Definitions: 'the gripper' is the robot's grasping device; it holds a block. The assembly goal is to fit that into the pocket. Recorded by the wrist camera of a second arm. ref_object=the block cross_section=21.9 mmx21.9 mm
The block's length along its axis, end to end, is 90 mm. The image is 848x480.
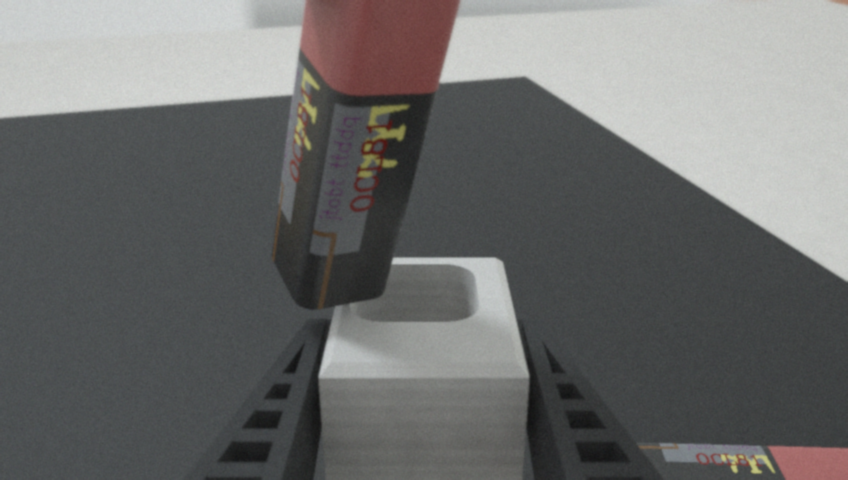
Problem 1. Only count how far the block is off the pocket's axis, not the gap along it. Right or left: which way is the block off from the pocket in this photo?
It's off to the left.

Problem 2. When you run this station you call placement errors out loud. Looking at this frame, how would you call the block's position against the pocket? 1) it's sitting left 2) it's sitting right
1

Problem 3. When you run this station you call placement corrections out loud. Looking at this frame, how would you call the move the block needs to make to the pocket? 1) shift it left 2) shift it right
2

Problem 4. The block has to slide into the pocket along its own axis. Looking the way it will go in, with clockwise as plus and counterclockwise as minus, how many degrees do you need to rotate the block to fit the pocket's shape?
+29.6°

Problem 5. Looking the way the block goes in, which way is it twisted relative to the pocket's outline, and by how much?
Counterclockwise, 29.6°

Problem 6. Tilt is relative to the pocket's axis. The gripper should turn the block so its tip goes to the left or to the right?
So the tip goes to the right.

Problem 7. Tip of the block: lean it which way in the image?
Right

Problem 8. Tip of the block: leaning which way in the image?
Left

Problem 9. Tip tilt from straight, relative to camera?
14.8° away from the camera.

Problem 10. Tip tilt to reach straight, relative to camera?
14.8° toward the camera.

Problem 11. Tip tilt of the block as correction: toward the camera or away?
As correction, the tip should be tilted 14.8° toward the camera.
